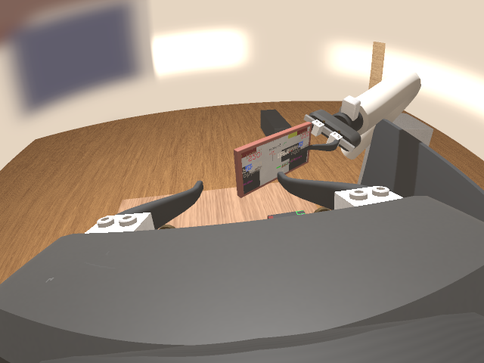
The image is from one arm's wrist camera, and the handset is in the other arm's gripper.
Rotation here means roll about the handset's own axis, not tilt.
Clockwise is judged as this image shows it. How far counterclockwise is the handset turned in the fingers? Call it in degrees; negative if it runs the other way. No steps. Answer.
16
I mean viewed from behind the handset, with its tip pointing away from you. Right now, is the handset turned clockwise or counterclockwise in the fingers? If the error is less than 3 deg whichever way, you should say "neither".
clockwise
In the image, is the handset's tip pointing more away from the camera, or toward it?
toward
